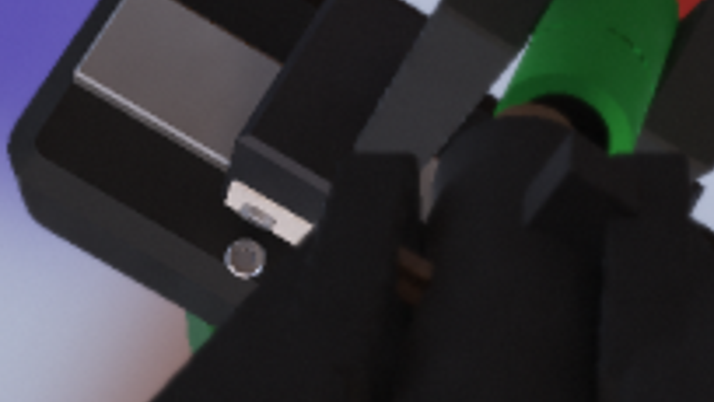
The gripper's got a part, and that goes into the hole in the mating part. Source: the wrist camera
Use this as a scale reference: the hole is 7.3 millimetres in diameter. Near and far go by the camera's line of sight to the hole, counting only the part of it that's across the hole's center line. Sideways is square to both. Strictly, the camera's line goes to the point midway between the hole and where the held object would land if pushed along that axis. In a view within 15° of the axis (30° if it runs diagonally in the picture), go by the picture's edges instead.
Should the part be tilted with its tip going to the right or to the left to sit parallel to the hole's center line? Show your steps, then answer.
Tip at [530, 144]
30 mm back along its center line: [498, 385]
If it were straight, that would be at [420, 384]
The difference has a component of 71.7 px to the right
At about 17.35 px/mm, that's 71.7 / 17.35 = 4.1 mm
Its rear end leans asin(4.1 / 30) = 8° that way, so its tip points to the left
=> Right
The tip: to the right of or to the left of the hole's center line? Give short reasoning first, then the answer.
Tip at [530, 144], hole at [561, 138]
Gap along the axis ≈ 2.4 mm
Pushed straight in, it lands at [537, 129]
Its miss has a component of 25.7 px to the left
Scale that way ≈ 13.86 px/mm
Offset = 25.7 / 13.86 = 1.9 mm
=> Left
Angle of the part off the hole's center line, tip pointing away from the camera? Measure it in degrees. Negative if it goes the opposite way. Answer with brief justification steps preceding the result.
Tip at [530, 144]
30 mm back along its center line: [498, 385]
If it were straight, that would be at [420, 384]
The difference has a component of 26.5 px nearer to the camera
At about 13.79 px/mm, that's 26.5 / 13.79 = 1.9 mm
Its rear end leans asin(1.9 / 30) = 4° that way, so its tip points further from the camera
=> +4
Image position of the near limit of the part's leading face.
[547, 104]
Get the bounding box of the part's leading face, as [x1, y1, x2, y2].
[482, 101, 578, 186]
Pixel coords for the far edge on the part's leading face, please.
[513, 183]
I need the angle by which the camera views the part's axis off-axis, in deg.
28
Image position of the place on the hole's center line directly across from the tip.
[554, 153]
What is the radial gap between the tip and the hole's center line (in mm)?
1.9
